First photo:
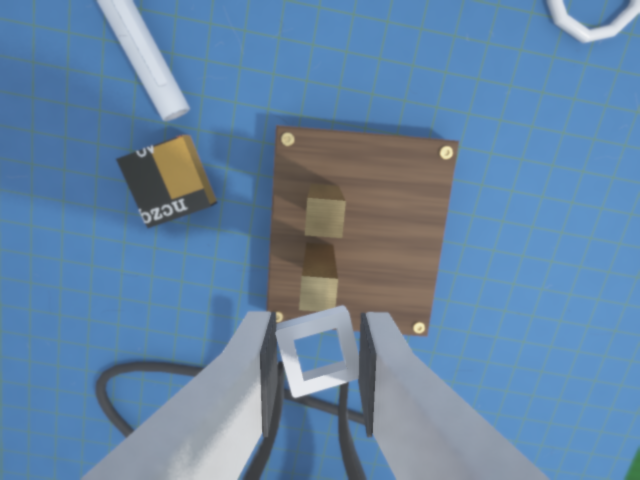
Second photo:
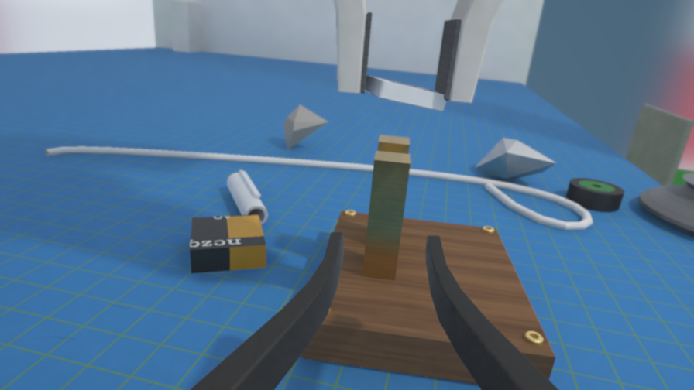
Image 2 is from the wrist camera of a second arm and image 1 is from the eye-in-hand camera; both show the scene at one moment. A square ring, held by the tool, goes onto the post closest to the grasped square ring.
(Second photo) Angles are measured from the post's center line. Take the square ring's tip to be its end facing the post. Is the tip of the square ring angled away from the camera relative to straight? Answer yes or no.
no

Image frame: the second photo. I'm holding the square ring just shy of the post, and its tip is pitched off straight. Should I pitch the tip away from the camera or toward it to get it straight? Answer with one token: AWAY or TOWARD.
AWAY

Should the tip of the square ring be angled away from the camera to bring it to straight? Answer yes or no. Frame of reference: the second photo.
yes

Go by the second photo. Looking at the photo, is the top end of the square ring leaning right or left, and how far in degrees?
Right, 8°

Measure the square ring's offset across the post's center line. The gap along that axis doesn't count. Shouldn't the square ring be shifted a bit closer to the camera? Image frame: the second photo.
No

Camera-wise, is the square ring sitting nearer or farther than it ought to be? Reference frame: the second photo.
nearer

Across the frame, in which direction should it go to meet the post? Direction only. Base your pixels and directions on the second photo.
left
